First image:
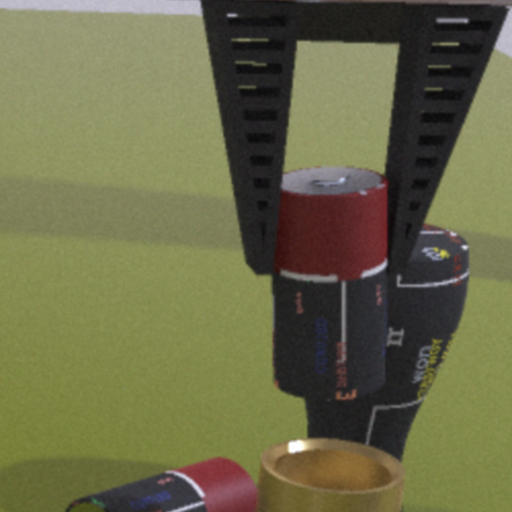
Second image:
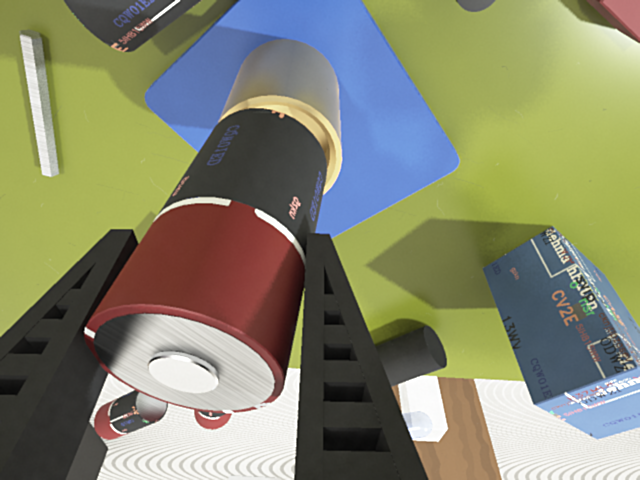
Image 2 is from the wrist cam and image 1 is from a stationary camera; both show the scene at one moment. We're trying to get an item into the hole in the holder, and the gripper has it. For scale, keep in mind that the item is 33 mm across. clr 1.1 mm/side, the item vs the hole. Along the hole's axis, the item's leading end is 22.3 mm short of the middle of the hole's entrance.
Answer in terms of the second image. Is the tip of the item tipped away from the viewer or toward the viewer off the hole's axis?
Toward
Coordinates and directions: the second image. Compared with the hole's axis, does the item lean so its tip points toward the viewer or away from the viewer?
Toward
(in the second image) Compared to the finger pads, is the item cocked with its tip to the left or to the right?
Right
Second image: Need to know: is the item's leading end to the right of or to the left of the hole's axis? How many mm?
Left, 2.6 mm
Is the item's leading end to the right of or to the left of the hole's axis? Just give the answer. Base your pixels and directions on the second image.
Left
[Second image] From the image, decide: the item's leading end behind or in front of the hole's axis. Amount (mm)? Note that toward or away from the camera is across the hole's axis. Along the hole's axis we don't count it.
In front, 11.6 mm
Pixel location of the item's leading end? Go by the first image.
(328, 380)
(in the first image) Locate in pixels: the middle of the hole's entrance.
(332, 464)
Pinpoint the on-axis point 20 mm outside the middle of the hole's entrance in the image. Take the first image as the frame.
(340, 401)
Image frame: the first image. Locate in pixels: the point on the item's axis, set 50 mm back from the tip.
(328, 218)
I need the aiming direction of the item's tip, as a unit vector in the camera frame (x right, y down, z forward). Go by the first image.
[0.07, 0.91, 0.41]
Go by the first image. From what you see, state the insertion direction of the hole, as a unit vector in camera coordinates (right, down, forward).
[-0.04, 0.92, 0.39]
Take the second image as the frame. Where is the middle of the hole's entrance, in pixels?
(277, 158)
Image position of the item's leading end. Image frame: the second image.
(267, 164)
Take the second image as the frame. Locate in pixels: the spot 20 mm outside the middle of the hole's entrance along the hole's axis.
(271, 194)
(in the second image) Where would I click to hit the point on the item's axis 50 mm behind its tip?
(207, 314)
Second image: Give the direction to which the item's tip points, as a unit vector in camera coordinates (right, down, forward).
[0.13, -0.68, 0.72]
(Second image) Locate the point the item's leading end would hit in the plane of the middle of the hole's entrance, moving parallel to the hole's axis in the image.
(274, 125)
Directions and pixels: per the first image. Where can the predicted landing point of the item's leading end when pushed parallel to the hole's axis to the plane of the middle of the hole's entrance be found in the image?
(320, 449)
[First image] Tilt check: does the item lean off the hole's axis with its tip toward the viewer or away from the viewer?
Away
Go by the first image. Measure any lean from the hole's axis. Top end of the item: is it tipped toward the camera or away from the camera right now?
toward
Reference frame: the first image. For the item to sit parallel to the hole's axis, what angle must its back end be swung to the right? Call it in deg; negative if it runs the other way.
6
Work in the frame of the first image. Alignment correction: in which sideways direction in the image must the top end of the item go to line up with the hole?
Right
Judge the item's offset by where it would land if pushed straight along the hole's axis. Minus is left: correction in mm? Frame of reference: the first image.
4.1 mm
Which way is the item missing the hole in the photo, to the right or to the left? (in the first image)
It's missing it to the left.
